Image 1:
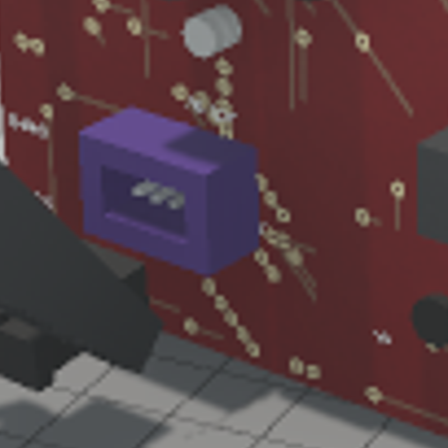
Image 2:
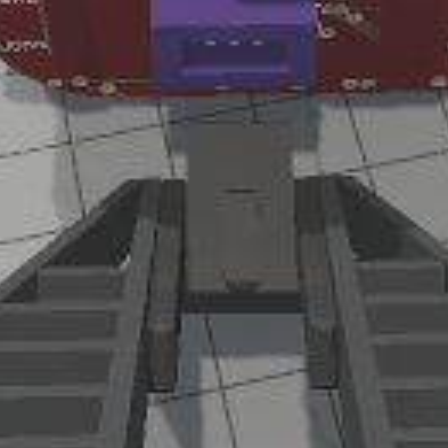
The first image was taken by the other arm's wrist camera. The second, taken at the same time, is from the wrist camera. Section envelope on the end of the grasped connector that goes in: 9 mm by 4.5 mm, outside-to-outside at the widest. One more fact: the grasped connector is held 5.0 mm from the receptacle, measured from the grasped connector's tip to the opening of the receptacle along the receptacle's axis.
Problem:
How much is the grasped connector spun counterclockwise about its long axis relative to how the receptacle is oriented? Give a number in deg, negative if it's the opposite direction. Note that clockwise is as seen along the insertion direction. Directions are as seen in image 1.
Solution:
-1

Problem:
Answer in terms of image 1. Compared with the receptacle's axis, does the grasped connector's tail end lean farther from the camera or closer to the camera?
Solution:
farther

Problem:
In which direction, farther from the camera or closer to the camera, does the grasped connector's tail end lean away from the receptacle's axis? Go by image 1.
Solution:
farther

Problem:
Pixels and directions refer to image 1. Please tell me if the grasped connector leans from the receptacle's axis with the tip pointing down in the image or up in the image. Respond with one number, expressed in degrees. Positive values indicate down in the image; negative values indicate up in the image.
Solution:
-4

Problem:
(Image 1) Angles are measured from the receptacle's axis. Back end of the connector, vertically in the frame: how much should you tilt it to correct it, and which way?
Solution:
4°, up

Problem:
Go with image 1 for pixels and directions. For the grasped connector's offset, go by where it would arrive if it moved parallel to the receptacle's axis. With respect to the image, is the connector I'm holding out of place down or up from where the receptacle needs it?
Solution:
down

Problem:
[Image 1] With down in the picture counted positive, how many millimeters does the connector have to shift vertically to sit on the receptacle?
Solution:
-3.5 mm
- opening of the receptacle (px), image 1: (143, 204)
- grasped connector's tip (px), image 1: (109, 268)
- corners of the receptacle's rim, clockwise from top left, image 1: (100, 164), (184, 193), (186, 244), (103, 215)
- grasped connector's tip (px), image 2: (238, 132)
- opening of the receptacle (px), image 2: (234, 57)
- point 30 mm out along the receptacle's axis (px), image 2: (240, 392)
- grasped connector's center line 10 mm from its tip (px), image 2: (240, 242)
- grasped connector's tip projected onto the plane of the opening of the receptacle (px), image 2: (237, 83)
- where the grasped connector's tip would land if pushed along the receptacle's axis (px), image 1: (147, 247)
